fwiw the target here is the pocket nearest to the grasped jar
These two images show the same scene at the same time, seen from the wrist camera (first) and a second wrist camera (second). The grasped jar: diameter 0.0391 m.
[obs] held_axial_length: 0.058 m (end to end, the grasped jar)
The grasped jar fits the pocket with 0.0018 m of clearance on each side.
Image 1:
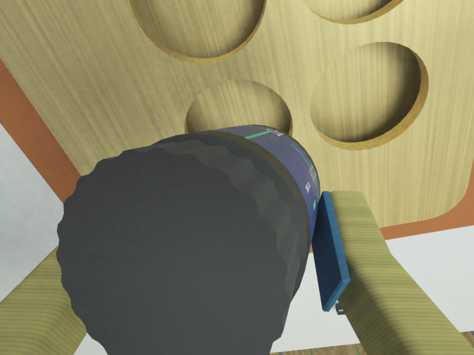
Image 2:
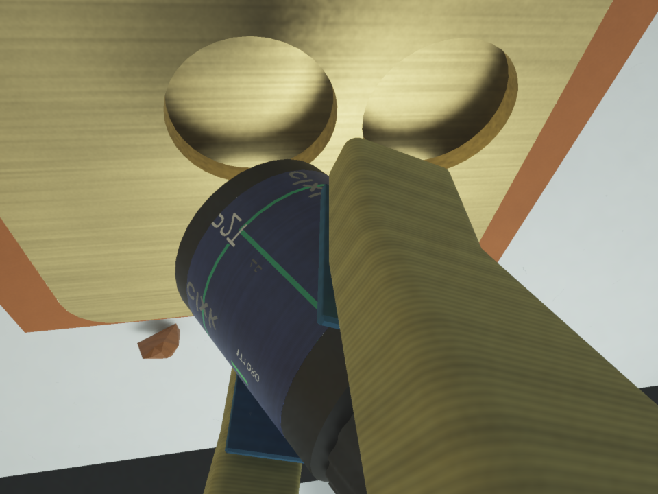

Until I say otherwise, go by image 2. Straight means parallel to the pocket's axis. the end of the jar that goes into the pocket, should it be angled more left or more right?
right
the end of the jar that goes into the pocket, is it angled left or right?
left
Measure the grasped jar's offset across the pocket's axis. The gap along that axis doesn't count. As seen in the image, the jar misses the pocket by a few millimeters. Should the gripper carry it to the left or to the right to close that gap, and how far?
To the right, 1.6 mm
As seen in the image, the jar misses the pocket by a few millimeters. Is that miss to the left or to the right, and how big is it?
To the left, 1.6 mm
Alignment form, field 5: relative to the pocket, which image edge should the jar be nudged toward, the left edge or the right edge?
Right edge
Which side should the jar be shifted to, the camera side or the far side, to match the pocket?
The camera side, 4.8 mm.
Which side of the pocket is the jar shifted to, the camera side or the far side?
The far side, 4.8 mm.
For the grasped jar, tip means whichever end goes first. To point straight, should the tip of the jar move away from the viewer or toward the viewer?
toward
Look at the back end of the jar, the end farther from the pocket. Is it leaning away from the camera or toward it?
Toward it
